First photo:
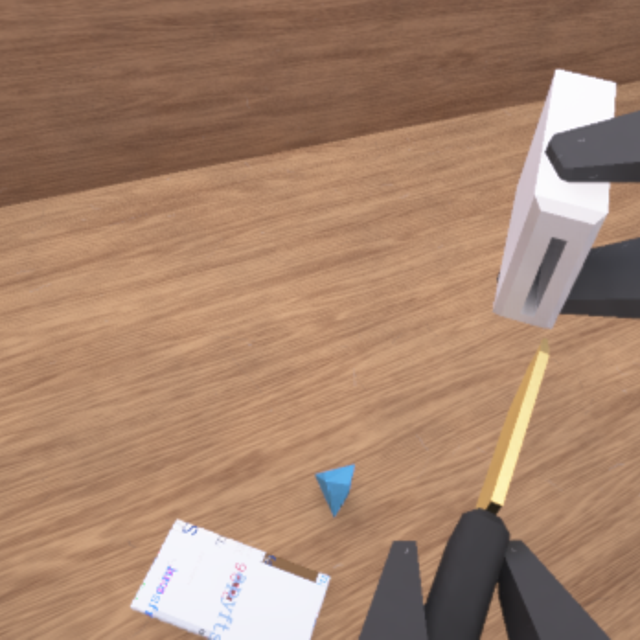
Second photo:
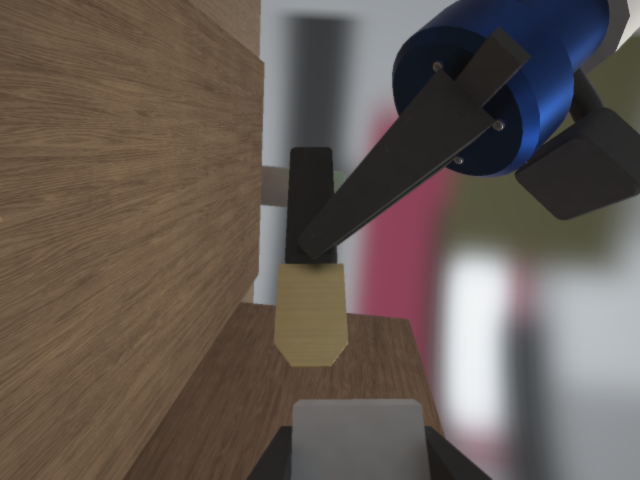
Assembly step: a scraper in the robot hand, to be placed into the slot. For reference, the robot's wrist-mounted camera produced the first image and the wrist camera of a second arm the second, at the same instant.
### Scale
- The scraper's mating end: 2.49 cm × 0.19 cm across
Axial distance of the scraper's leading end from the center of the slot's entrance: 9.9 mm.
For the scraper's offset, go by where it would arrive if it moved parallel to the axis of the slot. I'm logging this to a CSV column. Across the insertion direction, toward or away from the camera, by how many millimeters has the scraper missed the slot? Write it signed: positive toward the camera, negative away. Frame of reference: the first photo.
-13
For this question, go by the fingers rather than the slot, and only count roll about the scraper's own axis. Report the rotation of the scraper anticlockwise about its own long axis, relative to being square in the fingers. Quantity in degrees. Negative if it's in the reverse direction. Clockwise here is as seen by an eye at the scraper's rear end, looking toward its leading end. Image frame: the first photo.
-8
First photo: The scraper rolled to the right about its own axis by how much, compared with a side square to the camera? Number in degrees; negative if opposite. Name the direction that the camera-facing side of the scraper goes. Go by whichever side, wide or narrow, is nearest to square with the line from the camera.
+5
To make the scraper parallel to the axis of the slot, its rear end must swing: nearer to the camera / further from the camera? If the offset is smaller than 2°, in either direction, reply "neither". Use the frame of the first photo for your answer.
neither
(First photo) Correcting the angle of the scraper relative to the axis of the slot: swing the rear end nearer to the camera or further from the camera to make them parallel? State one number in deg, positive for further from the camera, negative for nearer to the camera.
+1
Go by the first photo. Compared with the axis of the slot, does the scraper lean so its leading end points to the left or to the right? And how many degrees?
right, 8°
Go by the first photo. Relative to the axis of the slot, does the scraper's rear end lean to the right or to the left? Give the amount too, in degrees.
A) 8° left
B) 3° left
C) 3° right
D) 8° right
A
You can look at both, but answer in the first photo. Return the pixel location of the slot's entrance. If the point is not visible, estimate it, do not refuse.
(542, 279)
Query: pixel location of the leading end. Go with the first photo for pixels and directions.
(537, 354)
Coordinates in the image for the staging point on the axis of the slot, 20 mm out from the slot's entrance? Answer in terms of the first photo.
(531, 359)
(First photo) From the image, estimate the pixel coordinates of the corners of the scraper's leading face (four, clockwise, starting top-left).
(543, 337), (547, 339), (531, 370), (527, 368)
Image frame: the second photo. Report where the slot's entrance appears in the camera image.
(349, 400)
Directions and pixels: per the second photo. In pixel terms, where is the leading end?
(311, 366)
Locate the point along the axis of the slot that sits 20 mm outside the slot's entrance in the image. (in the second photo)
(346, 337)
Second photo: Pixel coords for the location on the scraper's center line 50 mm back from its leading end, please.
(311, 242)
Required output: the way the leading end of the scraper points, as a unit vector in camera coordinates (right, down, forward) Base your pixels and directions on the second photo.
[0.01, 0.80, -0.60]
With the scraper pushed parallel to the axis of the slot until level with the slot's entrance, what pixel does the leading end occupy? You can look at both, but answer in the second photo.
(310, 400)
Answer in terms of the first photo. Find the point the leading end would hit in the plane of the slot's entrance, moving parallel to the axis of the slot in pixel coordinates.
(542, 317)
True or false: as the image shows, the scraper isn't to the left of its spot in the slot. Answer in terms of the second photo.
False
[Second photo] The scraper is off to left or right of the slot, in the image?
Left
